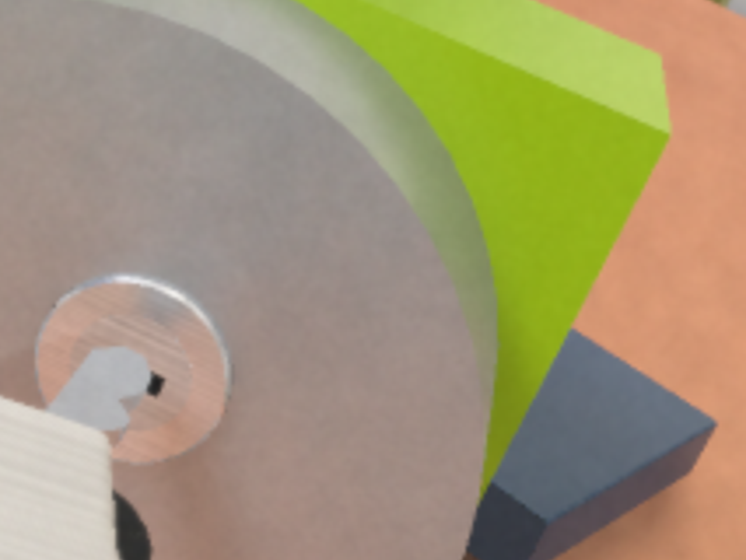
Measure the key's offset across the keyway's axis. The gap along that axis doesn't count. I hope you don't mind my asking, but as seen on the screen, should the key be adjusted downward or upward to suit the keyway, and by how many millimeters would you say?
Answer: Downward, 4 mm
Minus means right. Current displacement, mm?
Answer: -2 mm
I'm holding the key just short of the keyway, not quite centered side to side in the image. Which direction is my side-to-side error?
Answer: Rightward.
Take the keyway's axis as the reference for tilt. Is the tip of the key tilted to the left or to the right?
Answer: The tip is tilted to the right.
